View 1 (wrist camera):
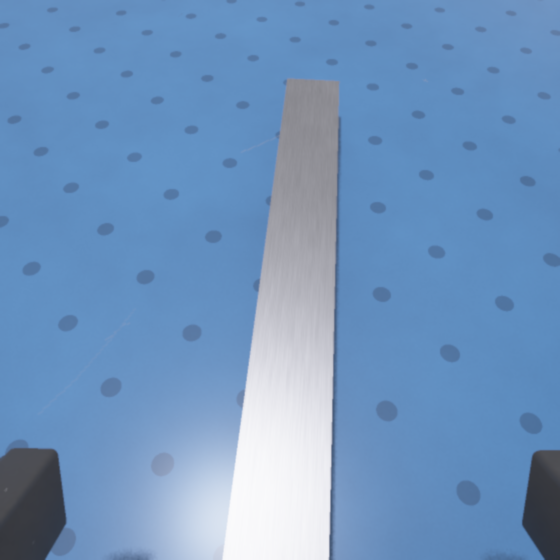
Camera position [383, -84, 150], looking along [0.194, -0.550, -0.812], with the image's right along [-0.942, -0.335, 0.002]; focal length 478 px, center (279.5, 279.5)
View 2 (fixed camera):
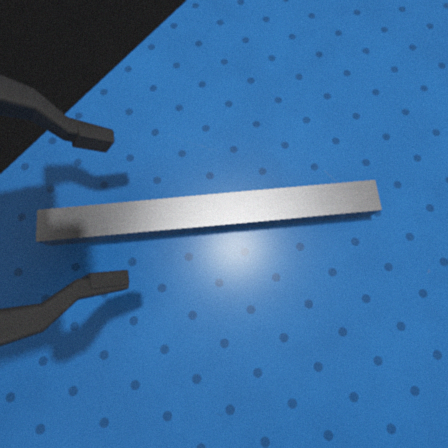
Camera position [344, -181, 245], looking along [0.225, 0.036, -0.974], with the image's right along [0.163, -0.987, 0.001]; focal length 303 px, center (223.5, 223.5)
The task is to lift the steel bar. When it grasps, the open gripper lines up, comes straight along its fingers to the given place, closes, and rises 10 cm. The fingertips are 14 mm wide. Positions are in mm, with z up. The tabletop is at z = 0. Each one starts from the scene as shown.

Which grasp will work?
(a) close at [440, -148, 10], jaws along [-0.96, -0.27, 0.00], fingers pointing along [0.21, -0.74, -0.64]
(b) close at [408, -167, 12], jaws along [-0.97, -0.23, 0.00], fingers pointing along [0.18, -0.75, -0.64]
(b)

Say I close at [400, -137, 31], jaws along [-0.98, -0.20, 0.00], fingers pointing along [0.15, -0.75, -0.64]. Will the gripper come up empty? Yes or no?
Yes

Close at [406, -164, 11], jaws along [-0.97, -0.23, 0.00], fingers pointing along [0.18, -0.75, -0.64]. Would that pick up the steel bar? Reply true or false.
true
